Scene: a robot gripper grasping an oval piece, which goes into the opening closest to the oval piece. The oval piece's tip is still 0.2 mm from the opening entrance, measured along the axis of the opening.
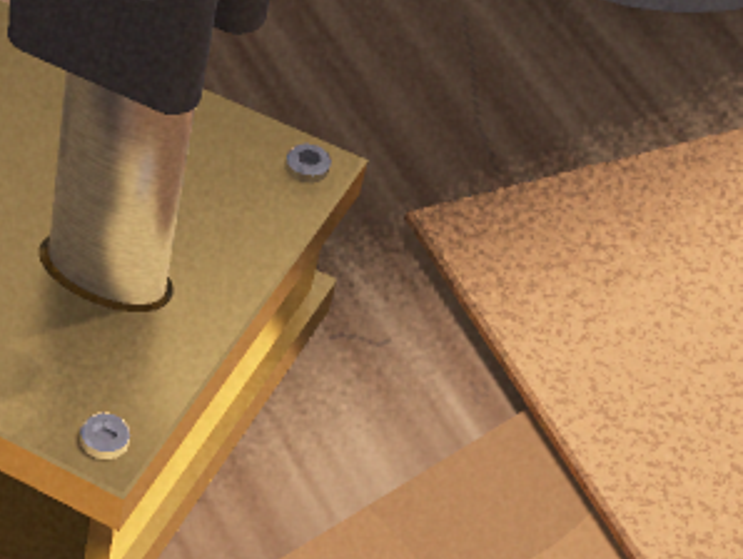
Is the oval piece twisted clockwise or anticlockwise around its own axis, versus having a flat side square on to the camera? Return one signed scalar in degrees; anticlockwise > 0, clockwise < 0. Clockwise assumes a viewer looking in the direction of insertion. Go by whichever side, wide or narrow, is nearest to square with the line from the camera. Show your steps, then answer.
Across its lower end, its midline runs from x=52, y=243 to x=162, y=295
Square to the camera, that would run from x=43, y=261 to x=169, y=277
So it's rolled about 24° clockwise
=> -24
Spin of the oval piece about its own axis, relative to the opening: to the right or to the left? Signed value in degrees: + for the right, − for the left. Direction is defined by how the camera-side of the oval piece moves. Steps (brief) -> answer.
Across its lower end, its midline runs from x=52, y=243 to x=162, y=295
Matched to the opening, that would run from x=52, y=243 to x=162, y=295
So it's rolled about 0°
=> 0
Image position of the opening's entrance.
x=105, y=270
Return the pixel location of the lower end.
x=106, y=269
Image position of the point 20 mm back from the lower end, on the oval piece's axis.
x=122, y=142
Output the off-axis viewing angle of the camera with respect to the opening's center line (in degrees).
43°
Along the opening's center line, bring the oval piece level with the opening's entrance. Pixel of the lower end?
x=106, y=270
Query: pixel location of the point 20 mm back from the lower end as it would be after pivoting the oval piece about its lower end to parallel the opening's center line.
x=122, y=142
